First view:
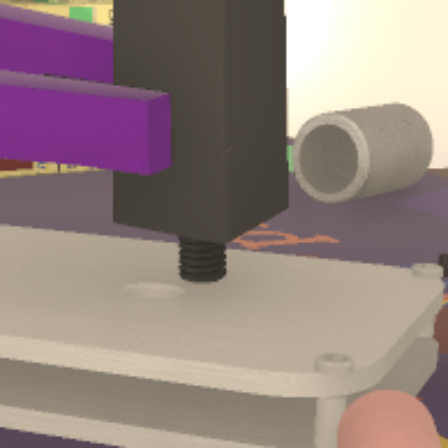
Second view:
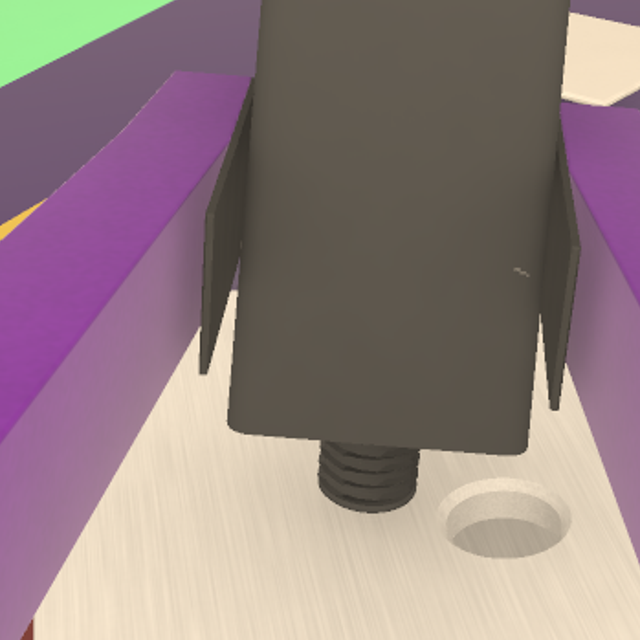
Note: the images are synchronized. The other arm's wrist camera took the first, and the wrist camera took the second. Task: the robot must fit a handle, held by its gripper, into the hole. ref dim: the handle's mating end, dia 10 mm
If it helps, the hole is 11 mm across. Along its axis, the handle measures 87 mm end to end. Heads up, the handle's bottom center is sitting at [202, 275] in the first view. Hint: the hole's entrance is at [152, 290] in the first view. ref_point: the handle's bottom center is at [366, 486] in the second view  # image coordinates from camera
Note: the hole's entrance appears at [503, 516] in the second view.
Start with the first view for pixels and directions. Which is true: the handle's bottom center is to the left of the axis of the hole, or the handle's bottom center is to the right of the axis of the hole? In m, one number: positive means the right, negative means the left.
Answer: 0.010
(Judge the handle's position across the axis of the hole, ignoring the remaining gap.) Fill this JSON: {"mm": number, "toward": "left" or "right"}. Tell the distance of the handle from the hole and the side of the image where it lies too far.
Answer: {"mm": 10, "toward": "right"}
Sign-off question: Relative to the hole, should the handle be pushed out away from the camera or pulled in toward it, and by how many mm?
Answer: In toward the camera, 9 mm
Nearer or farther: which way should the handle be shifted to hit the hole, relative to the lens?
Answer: Nearer
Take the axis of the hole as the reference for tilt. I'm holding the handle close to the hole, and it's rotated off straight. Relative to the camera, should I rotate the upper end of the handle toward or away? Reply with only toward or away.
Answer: away
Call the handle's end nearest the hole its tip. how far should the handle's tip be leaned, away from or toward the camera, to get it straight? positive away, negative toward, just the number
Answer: -8°
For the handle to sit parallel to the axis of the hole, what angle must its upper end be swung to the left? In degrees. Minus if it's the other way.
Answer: -2
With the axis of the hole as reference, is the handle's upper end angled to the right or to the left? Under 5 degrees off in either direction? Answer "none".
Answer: none
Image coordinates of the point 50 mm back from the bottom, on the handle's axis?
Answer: [200, 25]
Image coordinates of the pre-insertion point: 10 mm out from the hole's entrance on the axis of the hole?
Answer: [153, 240]
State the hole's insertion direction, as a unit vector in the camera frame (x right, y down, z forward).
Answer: [-0.02, 0.94, 0.34]
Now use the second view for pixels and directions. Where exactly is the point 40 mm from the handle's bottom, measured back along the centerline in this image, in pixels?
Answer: [400, 105]
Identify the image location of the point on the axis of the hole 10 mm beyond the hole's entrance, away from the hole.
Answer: [500, 428]
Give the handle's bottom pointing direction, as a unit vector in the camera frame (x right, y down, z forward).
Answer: [-0.04, 0.92, 0.39]
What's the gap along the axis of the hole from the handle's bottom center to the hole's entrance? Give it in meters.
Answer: 0.001 m
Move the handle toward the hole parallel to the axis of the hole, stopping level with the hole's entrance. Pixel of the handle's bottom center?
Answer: [367, 497]
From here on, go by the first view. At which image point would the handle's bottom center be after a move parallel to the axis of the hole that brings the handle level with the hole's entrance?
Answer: [202, 281]
